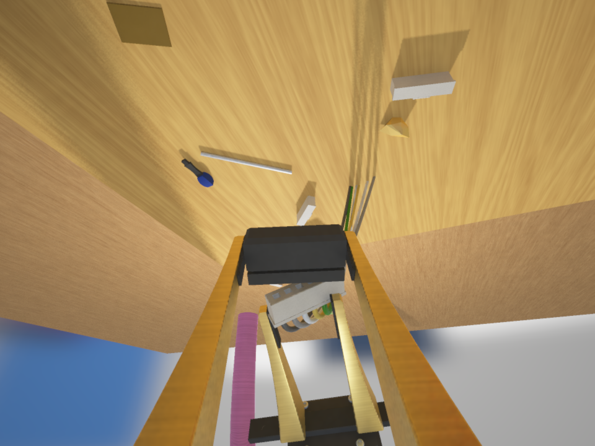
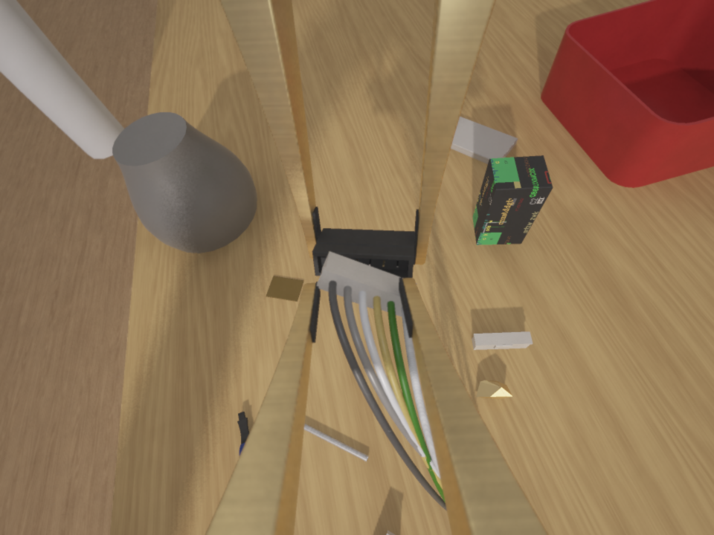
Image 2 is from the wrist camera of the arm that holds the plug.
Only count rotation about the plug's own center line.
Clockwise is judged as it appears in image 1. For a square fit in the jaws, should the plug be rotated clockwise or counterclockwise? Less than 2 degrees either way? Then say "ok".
Clockwise

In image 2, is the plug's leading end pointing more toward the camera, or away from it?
Away
